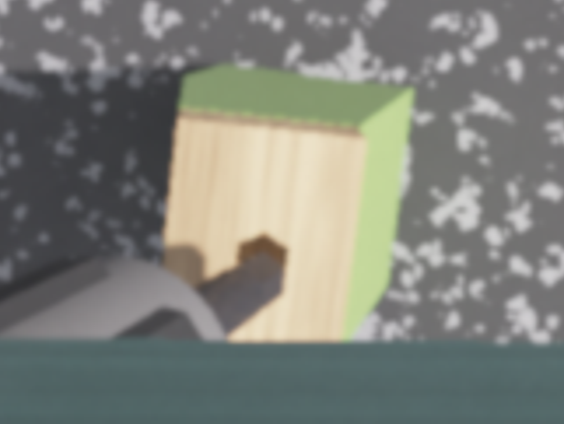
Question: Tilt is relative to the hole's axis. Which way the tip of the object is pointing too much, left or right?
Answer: It points too much to the right.

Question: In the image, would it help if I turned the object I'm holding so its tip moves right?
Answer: No

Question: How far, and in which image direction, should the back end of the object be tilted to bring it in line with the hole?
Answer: 19° to the right
